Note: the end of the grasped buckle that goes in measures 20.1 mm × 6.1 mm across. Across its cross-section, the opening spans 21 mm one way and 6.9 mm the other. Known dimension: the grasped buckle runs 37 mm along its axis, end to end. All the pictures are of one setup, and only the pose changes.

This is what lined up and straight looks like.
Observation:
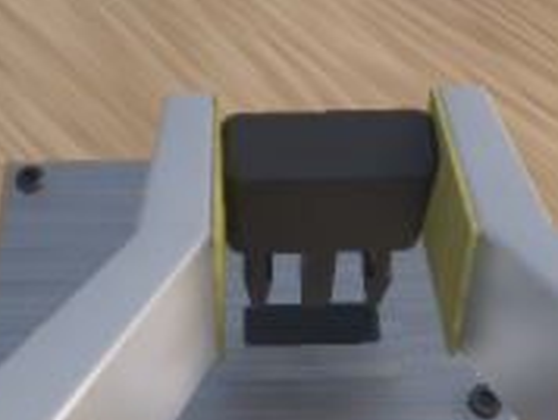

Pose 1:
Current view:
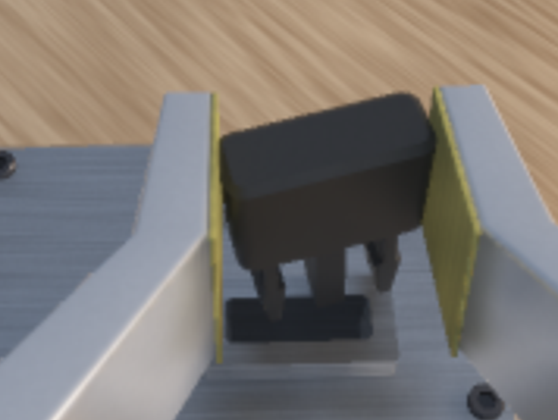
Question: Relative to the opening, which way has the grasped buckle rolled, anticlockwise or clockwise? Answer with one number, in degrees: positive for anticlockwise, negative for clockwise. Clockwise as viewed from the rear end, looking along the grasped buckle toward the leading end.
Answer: +13

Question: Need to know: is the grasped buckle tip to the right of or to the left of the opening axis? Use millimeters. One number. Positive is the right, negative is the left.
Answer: +3.3

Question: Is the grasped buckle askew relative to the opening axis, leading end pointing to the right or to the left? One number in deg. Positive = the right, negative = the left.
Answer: +3

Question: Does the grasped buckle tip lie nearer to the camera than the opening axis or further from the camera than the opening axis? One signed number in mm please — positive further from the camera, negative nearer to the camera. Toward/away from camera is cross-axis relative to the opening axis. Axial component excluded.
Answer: +4.3

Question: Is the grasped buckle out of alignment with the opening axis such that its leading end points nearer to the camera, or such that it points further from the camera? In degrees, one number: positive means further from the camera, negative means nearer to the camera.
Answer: +1

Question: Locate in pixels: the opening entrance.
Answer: (297, 318)

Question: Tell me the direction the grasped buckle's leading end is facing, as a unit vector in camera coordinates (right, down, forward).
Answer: [0.06, 0.56, 0.83]
